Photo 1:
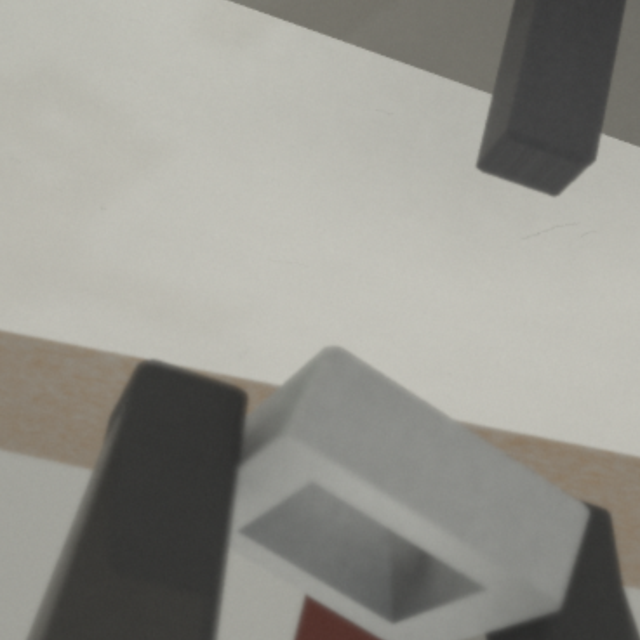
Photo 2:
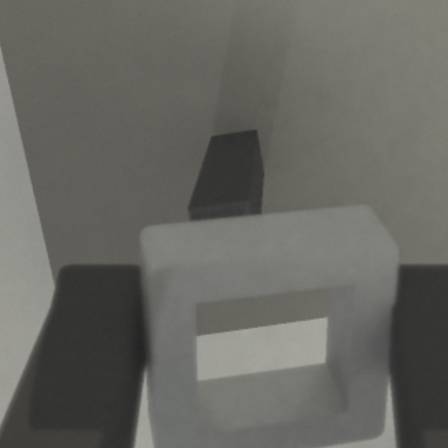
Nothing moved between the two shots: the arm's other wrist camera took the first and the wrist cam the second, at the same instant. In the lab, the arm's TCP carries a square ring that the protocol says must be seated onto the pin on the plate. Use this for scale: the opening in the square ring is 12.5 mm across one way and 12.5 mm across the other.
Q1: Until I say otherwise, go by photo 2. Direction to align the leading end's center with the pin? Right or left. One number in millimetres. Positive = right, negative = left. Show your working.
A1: Leading end at (257, 312), pin at (222, 235)
Gap along the axis ≈ 24.1 mm
Pushed straight on, it lands at (263, 221)
Its miss has a component of 38.7 px right
Scale that way ≈ 9.0 px/mm
Offset = 38.7 / 9.0 = 4.3 mm
Answer: -4.3
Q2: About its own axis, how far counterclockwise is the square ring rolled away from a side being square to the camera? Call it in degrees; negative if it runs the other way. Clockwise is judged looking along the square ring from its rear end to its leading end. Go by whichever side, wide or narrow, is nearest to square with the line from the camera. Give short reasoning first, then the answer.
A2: Across its leading end, its midline runs from (143, 327) to (365, 299)
Square to the camera, that would run from (150, 355) to (362, 271)
So it's rolled about 18° clockwise
Answer: -18
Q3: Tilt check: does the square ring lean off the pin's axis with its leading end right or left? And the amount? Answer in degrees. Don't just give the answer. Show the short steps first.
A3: Leading end at (257, 312)
10 mm back along its center line: (286, 387)
If it were straight, that would be at (254, 369)
The difference has a component of 34.5 px right
At about 13.33 px/mm, that's 34.5 / 13.33 = 2.6 mm
Its rear end leans asin(2.6 / 10) = 15° that way, so its leading end points left
Answer: left, 15°
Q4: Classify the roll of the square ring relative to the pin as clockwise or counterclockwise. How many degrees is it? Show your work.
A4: Across its leading end, its midline runs from (143, 327) to (365, 299)
Matched to the pin, that would run from (145, 341) to (365, 285)
So it's rolled about 9° clockwise
Answer: clockwise, 9°
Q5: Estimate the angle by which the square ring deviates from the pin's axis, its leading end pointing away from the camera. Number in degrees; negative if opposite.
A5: -9
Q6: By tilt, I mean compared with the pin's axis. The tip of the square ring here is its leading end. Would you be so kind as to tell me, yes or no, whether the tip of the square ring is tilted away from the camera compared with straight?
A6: No
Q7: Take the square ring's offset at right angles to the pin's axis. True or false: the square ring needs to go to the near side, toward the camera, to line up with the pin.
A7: False
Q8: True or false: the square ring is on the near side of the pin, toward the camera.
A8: True
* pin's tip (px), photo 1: (532, 169)
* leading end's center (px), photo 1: (394, 470)
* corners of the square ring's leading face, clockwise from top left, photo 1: (220, 437), (332, 338), (596, 508), (442, 573)
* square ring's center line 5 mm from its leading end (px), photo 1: (365, 536)
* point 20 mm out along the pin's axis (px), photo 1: (477, 428)
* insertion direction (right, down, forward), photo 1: [0.23, -0.90, 0.37]
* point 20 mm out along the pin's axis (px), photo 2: (208, 309)
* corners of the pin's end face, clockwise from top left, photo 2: (192, 213), (244, 206), (253, 255), (201, 263)
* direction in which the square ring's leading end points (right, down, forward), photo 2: [-0.25, -0.39, 0.89]
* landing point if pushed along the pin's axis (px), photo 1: (469, 153)
